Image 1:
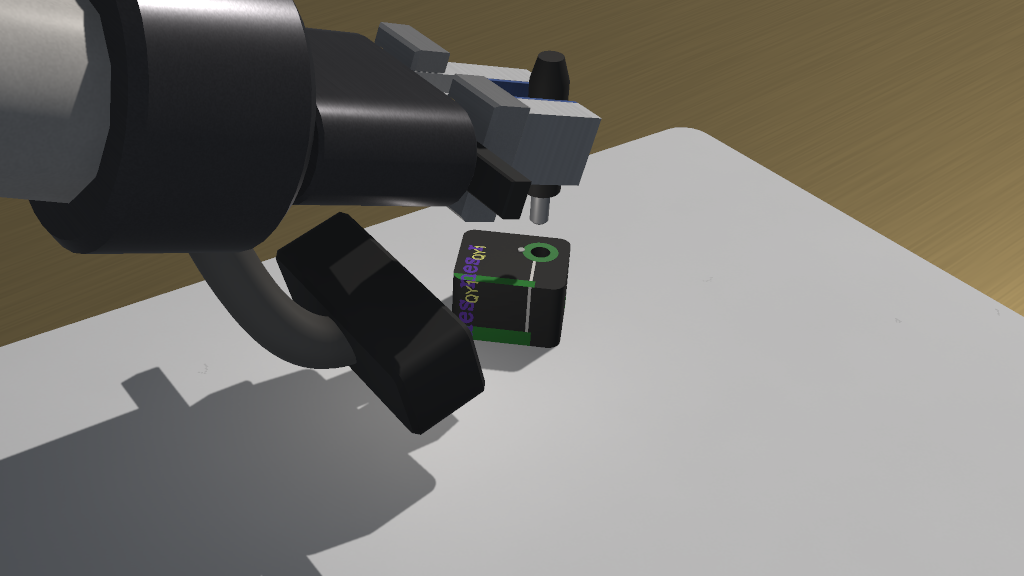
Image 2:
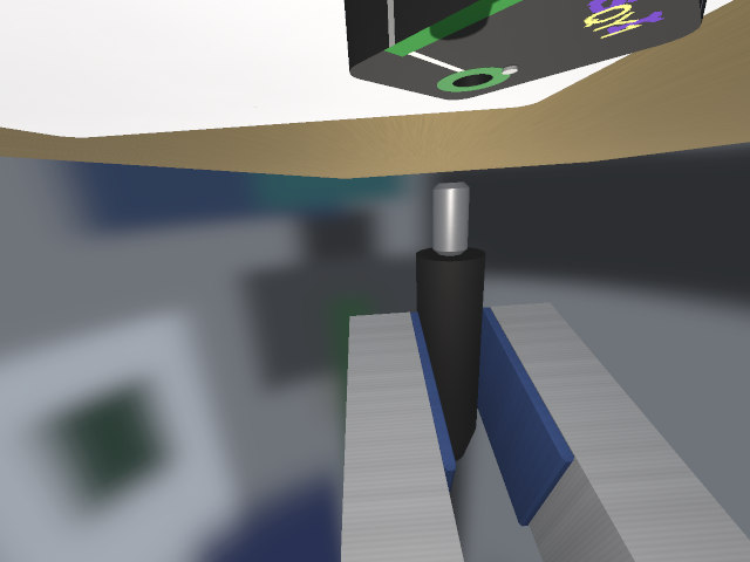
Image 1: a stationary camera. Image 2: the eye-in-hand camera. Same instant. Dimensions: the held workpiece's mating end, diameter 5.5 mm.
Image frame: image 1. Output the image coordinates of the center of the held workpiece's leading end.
(538, 221)

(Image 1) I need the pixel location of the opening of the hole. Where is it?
(540, 252)

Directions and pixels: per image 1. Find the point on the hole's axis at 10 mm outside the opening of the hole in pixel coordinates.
(542, 223)

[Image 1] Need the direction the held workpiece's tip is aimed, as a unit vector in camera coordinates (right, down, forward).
[-0.05, 0.83, 0.56]

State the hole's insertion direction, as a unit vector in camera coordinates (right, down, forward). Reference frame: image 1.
[-0.05, 0.83, 0.56]

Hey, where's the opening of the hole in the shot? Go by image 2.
(472, 80)

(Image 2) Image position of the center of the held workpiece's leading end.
(450, 182)

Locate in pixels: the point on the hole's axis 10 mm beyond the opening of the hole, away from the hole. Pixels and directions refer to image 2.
(470, 151)

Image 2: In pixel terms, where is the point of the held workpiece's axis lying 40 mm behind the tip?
(447, 398)

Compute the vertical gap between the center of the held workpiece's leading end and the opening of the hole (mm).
15 mm

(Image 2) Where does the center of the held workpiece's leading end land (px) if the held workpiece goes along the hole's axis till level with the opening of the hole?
(452, 70)

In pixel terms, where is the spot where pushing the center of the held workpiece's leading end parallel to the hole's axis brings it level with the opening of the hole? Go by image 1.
(535, 263)

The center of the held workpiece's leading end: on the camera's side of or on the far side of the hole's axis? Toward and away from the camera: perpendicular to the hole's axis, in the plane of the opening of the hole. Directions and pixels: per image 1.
camera's side

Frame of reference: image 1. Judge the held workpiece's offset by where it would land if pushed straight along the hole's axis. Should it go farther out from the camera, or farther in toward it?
Farther out from the camera, 7 mm.
